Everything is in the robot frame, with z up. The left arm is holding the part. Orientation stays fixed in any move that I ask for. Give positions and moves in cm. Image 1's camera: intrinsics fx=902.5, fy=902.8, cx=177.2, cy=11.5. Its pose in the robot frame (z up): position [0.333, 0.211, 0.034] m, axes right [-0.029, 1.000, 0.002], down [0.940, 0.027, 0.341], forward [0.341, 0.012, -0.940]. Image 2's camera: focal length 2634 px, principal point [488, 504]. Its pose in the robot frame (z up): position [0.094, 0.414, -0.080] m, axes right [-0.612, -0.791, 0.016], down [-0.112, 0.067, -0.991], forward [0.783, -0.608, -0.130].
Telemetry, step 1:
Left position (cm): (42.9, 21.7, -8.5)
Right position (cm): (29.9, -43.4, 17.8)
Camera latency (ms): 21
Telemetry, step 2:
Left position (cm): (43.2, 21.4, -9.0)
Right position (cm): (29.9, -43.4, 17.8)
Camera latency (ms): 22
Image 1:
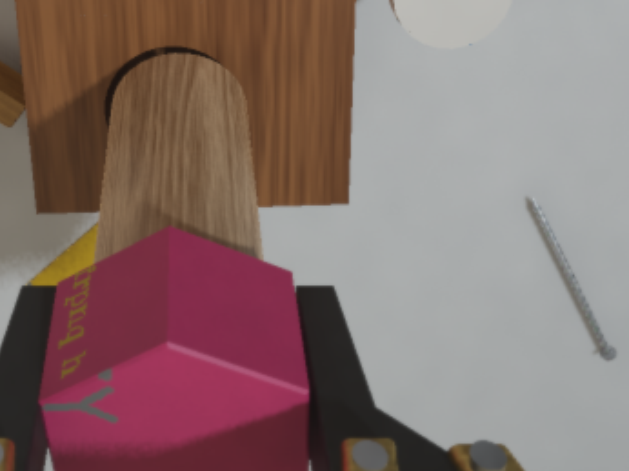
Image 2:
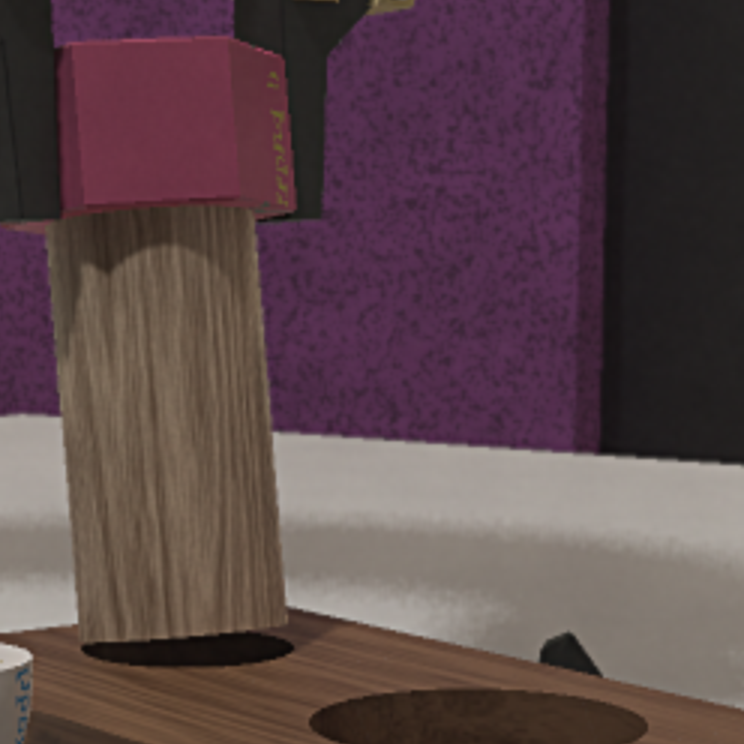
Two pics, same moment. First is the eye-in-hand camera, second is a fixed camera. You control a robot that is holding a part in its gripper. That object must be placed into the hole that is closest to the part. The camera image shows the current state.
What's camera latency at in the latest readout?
22 ms

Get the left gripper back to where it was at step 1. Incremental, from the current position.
(-0.3, 0.3, 0.5)

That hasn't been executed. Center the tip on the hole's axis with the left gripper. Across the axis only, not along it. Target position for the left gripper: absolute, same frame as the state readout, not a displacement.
(43.3, 21.3, -9.0)
